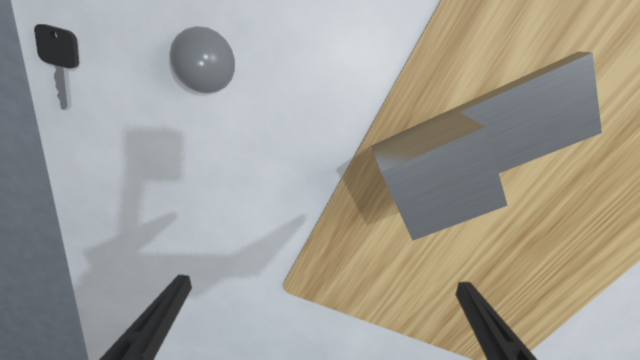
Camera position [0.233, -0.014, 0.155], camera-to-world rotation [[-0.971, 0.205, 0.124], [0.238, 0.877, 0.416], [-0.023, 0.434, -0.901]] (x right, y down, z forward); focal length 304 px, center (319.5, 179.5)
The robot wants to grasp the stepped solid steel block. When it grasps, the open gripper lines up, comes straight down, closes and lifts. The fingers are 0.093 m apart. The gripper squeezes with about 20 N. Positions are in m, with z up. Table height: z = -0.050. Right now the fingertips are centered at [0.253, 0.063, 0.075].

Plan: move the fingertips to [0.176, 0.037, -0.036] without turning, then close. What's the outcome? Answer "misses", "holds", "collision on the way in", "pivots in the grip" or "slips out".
misses

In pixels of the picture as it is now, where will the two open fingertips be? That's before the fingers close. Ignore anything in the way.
[362, 96] and [515, 98]

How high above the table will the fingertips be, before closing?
0.014 m

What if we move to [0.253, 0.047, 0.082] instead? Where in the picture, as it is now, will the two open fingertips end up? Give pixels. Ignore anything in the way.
[160, 258] and [462, 265]

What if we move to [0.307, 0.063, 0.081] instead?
[45, 318] and [305, 325]

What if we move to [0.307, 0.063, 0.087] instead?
[29, 334] and [303, 342]

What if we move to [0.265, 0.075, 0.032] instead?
[213, 240] and [399, 244]

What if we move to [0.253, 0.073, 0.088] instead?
[187, 332] and [473, 340]

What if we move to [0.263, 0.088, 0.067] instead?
[200, 315] and [427, 321]

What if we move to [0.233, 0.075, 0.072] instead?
[258, 290] and [512, 296]

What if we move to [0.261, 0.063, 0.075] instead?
[171, 284] and [434, 291]
